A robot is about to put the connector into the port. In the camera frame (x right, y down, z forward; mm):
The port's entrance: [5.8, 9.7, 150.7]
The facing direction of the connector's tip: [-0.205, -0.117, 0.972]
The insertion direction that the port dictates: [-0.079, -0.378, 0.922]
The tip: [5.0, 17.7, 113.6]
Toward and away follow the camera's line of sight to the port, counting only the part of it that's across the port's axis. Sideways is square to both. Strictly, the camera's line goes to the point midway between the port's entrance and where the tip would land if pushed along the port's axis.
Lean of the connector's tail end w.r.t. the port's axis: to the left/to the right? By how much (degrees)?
right, 10.7 degrees
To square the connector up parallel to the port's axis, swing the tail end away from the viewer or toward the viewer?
away
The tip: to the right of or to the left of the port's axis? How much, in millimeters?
left, 2.1 mm
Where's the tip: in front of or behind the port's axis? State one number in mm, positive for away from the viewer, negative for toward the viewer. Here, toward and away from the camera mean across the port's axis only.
-7.3
